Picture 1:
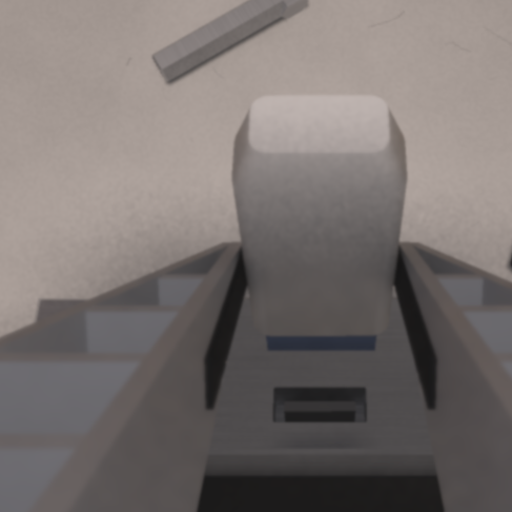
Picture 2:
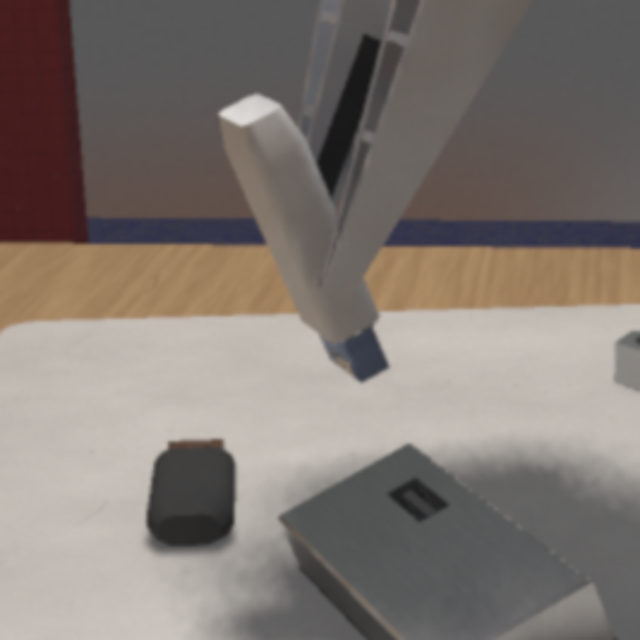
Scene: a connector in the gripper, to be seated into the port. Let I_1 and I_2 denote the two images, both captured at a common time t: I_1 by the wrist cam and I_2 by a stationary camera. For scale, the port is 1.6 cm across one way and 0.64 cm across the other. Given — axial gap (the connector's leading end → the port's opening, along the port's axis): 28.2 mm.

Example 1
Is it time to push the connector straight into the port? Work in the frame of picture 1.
Yes. It's lined up and straight, so guide it straight in.
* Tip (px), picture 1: (321, 333)
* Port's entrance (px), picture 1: (319, 404)
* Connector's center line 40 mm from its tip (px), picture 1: (319, 170)
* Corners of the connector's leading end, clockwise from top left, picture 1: (268, 315), (373, 315), (375, 351), (267, 351)
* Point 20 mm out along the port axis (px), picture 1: (319, 355)
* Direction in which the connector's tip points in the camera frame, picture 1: [0.01, 0.55, 0.84]
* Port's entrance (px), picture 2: (417, 499)
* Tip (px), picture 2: (359, 364)
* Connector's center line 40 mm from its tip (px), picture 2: (268, 154)
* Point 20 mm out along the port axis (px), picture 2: (376, 405)
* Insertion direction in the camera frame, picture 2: [0.36, 0.80, 0.48]
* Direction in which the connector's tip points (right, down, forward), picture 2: [0.36, 0.80, 0.48]
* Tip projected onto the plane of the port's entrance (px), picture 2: (417, 498)
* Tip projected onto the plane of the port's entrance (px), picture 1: (321, 405)
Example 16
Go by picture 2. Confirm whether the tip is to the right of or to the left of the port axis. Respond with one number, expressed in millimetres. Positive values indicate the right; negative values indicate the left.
0.1
